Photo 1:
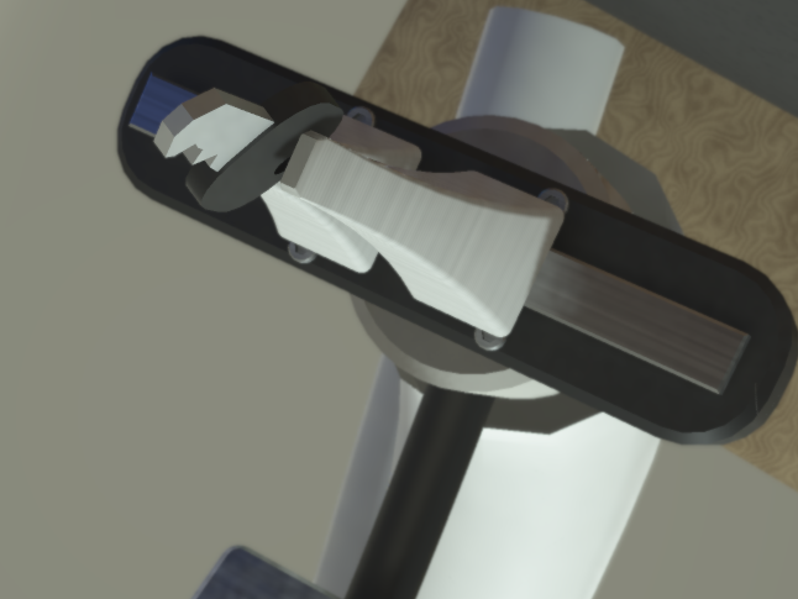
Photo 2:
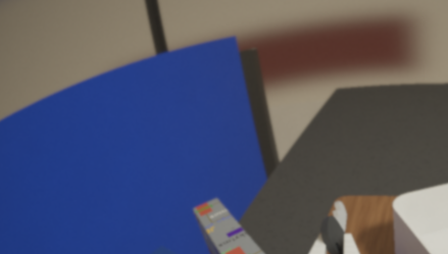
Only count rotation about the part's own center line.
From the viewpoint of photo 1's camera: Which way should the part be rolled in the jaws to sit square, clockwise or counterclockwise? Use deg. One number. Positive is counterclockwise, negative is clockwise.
28
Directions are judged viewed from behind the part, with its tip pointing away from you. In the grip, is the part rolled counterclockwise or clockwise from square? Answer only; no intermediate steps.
Counterclockwise
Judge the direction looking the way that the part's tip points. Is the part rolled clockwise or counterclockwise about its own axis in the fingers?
Counterclockwise
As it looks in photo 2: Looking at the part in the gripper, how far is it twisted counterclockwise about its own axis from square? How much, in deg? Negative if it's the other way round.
28
